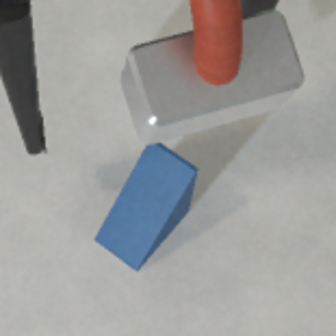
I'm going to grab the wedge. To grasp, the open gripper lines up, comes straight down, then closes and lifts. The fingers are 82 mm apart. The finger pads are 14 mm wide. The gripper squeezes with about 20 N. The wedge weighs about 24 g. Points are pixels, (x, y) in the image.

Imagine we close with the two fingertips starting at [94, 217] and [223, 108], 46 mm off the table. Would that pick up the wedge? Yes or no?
No
